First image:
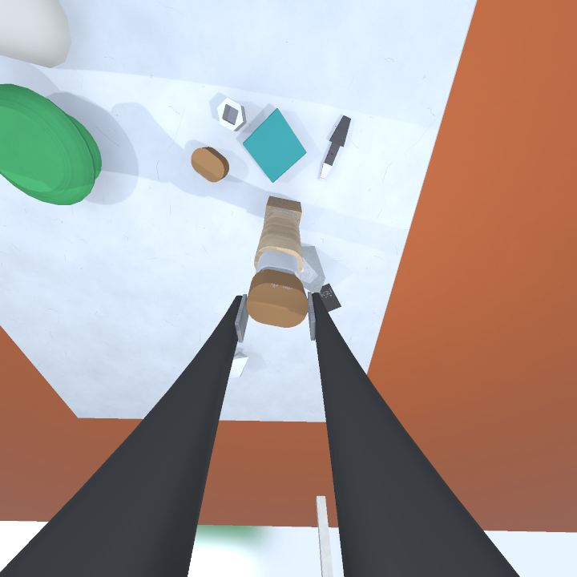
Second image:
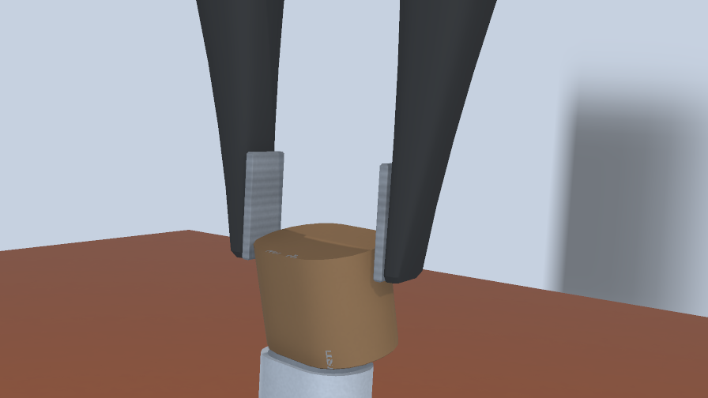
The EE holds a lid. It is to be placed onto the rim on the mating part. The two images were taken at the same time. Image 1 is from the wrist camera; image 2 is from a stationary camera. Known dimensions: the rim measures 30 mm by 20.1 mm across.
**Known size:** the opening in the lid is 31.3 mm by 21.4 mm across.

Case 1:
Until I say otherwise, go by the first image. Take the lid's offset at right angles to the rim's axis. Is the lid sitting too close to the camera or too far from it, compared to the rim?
Too far

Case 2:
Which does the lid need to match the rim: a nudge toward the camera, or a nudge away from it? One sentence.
It needs a nudge toward the camera.

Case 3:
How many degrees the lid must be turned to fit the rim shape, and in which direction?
4° counterclockwise

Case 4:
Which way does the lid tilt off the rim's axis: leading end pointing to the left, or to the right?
left

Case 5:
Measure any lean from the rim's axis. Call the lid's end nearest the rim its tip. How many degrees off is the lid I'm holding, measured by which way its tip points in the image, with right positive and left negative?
-3°

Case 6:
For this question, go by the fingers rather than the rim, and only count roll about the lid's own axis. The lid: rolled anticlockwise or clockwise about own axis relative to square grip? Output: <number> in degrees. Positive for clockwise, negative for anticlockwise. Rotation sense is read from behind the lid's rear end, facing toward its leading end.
17

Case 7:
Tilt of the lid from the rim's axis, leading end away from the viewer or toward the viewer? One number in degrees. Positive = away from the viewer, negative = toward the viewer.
11
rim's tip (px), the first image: x=277, y=279
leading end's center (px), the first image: x=276, y=289
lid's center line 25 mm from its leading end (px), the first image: x=277, y=305
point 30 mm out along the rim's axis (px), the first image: x=275, y=306
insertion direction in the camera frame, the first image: [0.01, -0.55, 0.84]
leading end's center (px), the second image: x=331, y=342
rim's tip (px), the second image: x=316, y=357
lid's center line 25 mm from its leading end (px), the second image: x=320, y=246
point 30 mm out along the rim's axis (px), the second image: x=322, y=236
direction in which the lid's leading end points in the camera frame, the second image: [0.11, 0.97, 0.22]
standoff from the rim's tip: 3 mm
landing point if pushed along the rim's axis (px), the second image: x=331, y=353
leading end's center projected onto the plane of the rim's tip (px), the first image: x=277, y=287

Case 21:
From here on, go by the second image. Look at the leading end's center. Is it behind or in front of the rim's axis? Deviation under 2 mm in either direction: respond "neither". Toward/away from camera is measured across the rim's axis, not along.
behind

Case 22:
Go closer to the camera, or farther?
Closer.

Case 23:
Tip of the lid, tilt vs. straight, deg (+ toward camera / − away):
-7°
